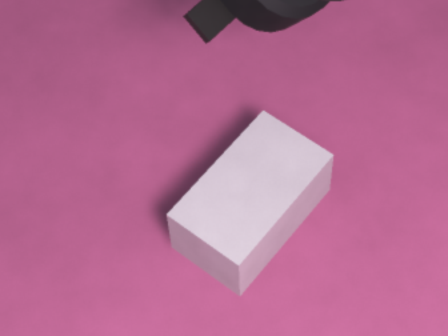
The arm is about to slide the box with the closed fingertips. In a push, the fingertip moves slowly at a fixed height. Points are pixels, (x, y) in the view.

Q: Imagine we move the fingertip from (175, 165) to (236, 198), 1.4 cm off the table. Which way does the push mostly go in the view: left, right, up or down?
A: right

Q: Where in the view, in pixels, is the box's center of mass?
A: (251, 201)

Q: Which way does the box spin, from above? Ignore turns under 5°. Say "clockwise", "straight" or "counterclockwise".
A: straight
